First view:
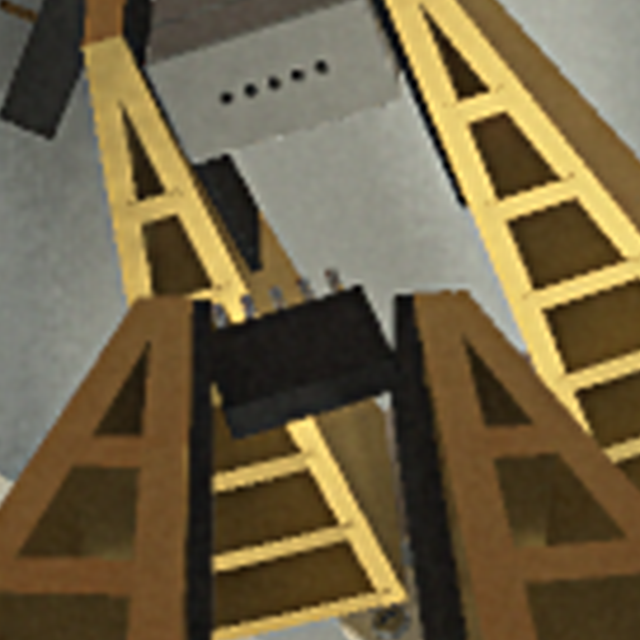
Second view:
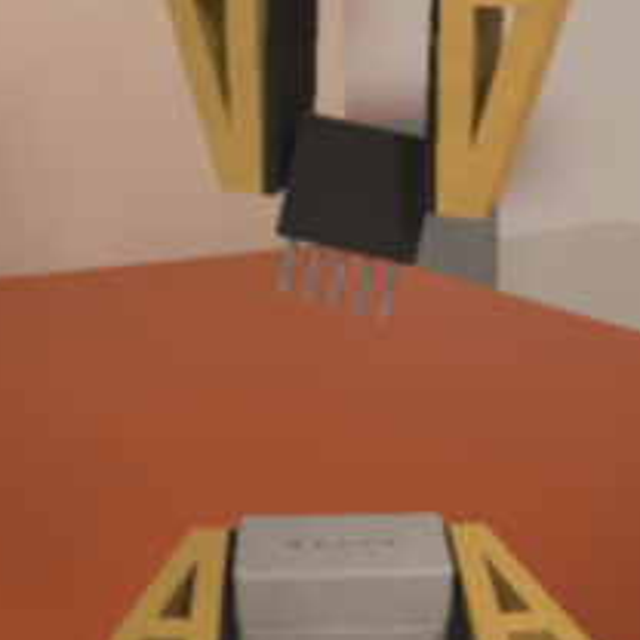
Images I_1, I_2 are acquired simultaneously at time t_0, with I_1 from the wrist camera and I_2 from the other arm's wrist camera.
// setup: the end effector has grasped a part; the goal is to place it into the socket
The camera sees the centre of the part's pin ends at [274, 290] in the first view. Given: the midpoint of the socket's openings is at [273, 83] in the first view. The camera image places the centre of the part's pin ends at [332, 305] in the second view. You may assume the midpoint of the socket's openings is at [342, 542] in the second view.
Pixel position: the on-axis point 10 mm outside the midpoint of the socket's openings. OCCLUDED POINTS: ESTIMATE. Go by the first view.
[273, 135]
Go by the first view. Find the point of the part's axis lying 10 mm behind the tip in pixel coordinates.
[294, 348]
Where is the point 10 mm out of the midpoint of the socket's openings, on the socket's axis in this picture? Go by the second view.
[342, 463]
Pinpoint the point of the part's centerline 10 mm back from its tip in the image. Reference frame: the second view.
[354, 208]
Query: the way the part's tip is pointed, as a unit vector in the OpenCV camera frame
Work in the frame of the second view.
[-0.21, 0.98, 0.06]
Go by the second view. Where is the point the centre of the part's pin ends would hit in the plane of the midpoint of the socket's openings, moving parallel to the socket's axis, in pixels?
[331, 559]
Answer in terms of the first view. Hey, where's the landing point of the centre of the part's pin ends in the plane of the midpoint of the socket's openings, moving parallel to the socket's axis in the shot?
[275, 116]
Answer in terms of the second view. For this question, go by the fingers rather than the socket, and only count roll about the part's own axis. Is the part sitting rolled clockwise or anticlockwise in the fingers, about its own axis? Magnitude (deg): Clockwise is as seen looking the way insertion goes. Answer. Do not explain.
14° anticlockwise
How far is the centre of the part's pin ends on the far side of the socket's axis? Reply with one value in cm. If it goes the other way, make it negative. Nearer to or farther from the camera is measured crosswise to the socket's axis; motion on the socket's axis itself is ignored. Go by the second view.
-0.37
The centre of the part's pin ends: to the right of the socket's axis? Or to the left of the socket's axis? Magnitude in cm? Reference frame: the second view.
0.11 cm left
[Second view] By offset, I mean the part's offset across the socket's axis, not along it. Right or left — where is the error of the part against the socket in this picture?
Left
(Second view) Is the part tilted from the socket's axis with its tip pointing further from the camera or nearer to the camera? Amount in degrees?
5° nearer
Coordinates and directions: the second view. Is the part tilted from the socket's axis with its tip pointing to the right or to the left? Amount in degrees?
12° left
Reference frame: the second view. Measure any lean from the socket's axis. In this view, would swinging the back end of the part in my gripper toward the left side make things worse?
No
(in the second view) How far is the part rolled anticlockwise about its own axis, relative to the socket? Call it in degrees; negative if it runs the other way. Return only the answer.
-7
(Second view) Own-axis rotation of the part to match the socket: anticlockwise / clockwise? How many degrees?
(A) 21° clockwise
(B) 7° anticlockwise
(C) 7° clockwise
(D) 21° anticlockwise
B
